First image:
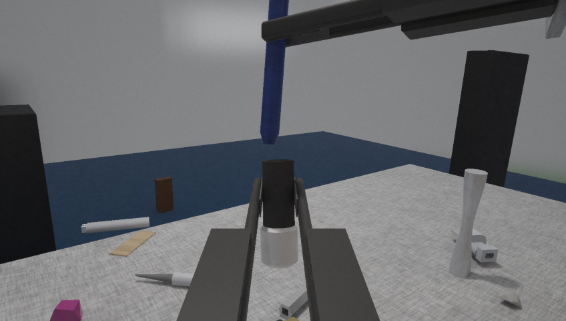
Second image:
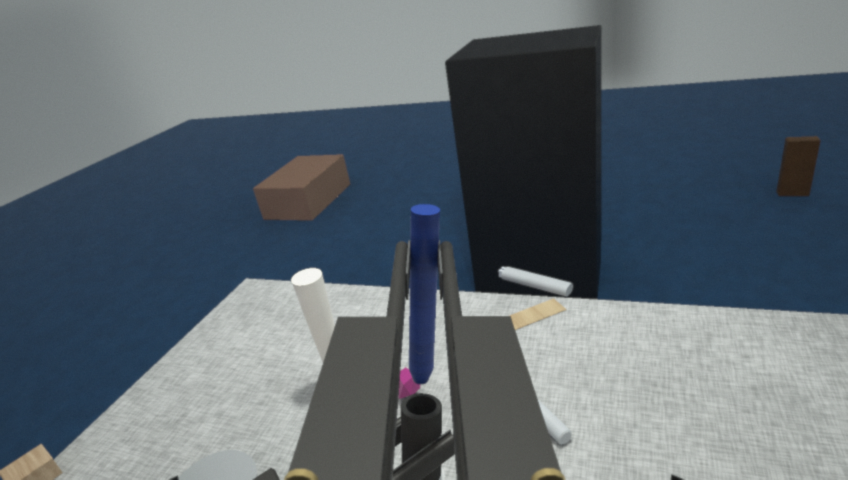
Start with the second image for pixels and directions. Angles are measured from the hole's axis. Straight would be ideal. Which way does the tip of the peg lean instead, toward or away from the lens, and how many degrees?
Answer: Away from the lens, 5.1°
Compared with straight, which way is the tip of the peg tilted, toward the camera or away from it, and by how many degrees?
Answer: Away from the camera, 5.1°
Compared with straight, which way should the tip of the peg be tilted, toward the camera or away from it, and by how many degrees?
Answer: Toward the camera, 5.1°
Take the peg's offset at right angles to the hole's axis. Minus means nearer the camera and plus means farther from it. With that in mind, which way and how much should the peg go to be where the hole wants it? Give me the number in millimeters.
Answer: -5.4 mm
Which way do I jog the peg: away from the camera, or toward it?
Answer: toward
